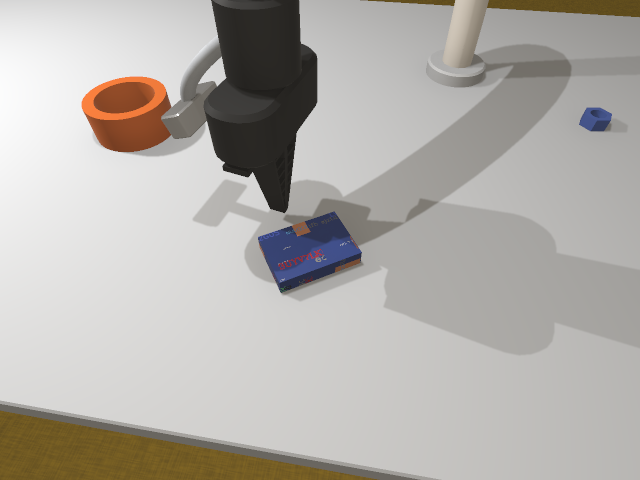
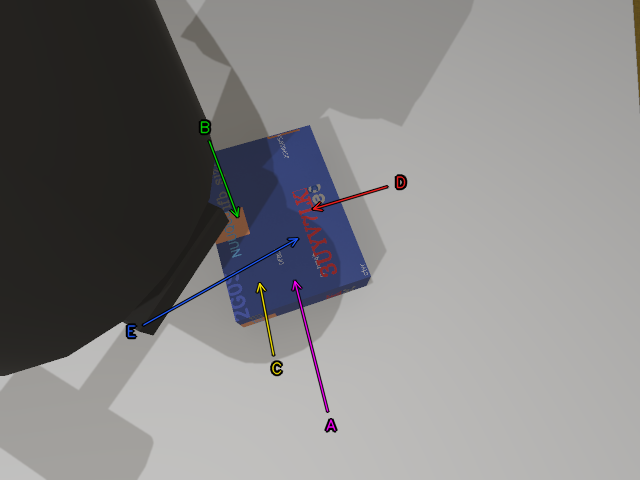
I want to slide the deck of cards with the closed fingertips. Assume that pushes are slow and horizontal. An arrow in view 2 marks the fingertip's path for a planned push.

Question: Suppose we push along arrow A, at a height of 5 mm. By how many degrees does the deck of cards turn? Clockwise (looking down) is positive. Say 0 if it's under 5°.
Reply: 0

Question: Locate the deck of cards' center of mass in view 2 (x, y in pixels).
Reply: (278, 220)
